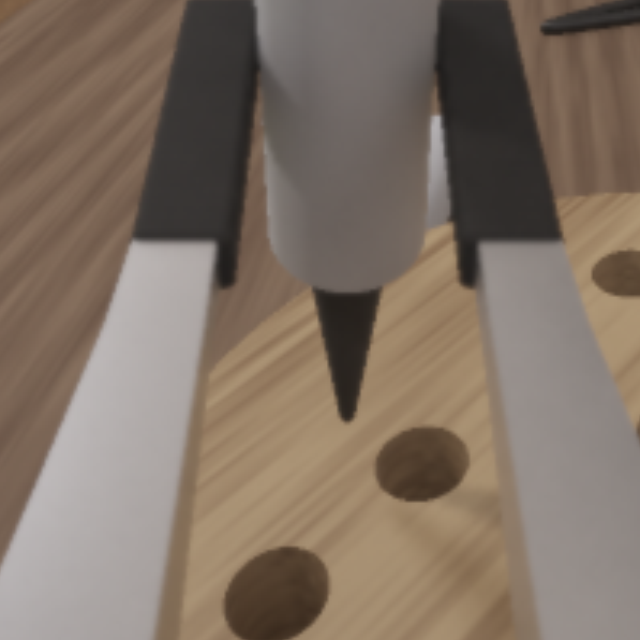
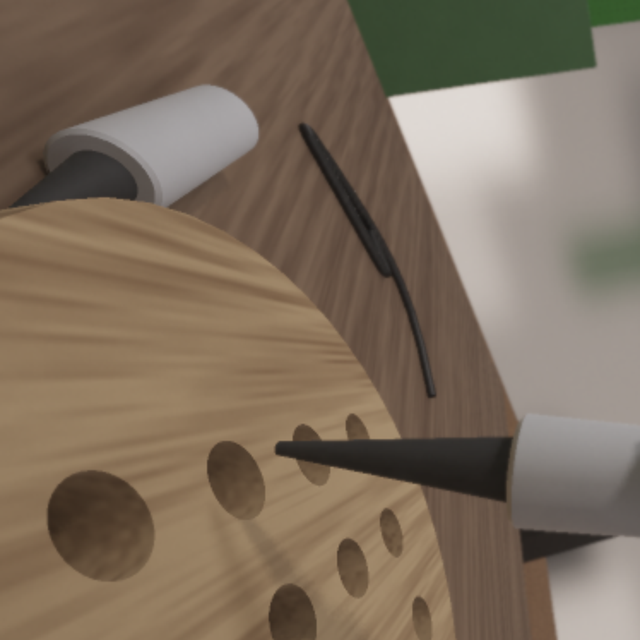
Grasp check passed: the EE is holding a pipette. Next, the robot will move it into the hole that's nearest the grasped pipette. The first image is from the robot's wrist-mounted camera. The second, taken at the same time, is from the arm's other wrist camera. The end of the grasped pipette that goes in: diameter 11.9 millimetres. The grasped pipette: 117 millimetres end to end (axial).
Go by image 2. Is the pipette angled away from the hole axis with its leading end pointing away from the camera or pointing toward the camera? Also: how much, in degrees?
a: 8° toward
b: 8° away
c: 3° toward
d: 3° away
d
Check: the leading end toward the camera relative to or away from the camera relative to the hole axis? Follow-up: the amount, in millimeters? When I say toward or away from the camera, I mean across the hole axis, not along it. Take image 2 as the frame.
9 mm toward
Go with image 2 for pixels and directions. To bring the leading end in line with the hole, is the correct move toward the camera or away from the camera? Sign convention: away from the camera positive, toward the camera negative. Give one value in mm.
9
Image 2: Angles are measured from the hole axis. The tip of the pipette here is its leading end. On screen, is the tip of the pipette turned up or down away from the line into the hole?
up
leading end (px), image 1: (347, 414)
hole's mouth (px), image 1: (421, 462)
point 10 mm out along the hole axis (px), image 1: (410, 405)
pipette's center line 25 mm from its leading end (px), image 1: (347, 300)
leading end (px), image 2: (278, 448)
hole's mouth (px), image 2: (238, 480)
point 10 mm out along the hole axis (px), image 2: (298, 465)
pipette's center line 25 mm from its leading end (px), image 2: (438, 462)
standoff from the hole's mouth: 12 mm
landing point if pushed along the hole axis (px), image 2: (196, 467)
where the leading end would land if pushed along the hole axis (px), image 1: (362, 486)
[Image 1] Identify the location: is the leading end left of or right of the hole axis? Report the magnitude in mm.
9 mm left
